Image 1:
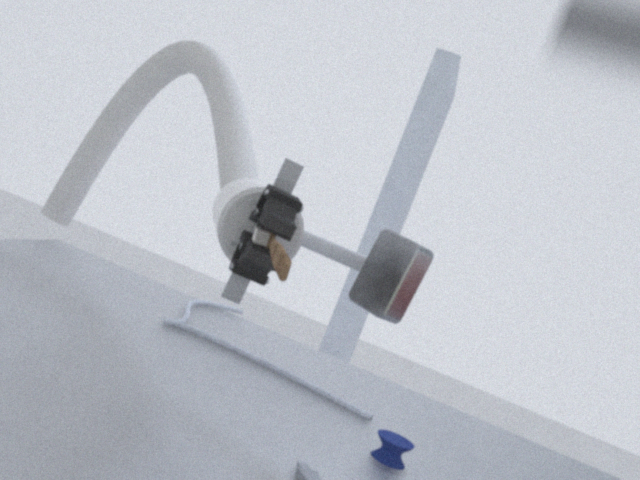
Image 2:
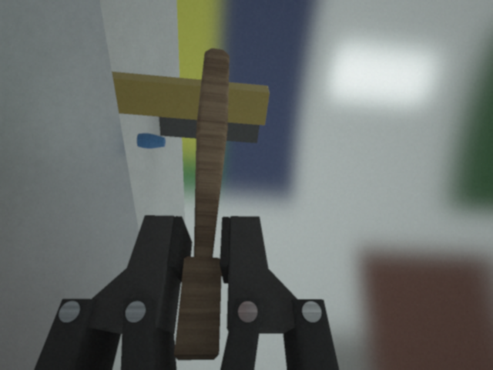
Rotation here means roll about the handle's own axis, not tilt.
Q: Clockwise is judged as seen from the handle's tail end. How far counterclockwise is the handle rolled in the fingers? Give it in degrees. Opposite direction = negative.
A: -9
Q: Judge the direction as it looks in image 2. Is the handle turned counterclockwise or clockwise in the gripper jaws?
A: Clockwise
